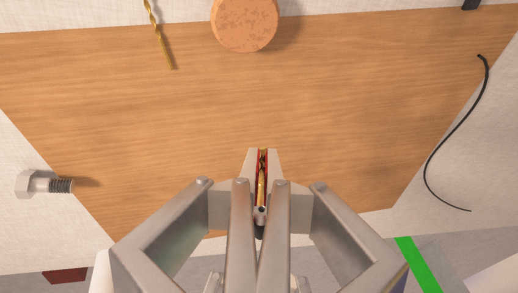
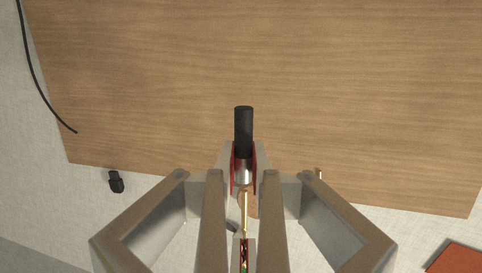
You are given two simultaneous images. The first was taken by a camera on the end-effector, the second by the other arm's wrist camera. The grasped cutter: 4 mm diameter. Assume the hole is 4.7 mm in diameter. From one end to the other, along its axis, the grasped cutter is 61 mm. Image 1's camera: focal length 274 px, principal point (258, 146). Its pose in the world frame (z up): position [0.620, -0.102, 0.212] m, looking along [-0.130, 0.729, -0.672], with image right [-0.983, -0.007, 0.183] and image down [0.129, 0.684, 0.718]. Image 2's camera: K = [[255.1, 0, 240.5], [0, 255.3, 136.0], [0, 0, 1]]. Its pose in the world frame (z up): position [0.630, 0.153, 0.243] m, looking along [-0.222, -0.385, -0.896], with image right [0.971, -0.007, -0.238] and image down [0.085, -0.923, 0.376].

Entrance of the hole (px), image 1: (261, 208)
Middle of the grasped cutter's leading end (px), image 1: (260, 203)
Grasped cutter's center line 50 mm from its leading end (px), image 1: (262, 160)
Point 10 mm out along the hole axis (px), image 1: (262, 202)
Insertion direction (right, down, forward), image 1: [-0.02, 0.64, 0.77]
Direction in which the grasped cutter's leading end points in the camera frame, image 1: [-0.02, 0.64, 0.77]
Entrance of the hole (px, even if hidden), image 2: (243, 179)
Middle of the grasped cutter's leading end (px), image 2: (244, 190)
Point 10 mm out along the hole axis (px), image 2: (242, 194)
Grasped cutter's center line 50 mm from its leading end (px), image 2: (243, 254)
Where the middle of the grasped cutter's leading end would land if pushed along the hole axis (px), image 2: (244, 179)
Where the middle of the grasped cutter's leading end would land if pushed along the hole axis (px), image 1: (260, 208)
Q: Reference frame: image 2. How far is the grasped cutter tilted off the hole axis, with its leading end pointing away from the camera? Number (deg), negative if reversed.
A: 0
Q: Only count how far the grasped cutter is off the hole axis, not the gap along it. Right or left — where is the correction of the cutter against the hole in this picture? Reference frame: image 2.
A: Left
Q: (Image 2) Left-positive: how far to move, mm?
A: 1 mm
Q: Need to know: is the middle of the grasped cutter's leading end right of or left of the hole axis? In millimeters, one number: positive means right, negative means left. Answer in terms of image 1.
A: -1
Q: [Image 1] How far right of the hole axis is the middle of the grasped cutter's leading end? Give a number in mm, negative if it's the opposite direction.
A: -1
